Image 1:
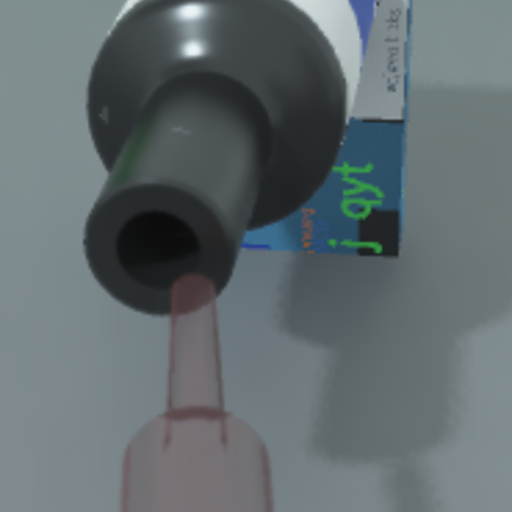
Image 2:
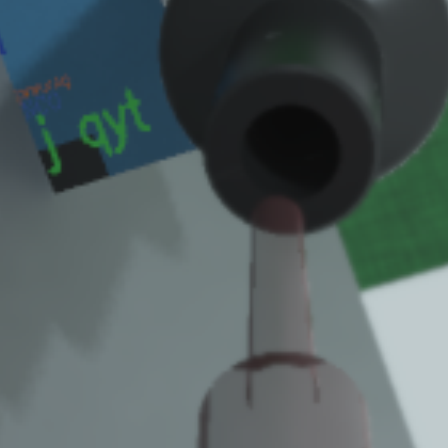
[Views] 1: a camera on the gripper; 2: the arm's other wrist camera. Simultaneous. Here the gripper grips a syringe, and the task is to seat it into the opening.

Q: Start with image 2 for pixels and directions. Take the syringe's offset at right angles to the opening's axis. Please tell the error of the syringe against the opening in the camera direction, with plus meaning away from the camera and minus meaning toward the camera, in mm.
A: +3.7 mm
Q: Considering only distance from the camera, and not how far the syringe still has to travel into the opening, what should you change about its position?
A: Move it closer to the camera
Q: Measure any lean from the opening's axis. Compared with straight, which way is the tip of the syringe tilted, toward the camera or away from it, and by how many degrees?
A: Toward the camera, 8°
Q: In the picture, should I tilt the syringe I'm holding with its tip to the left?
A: No
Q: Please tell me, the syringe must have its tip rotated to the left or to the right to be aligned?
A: To the right.
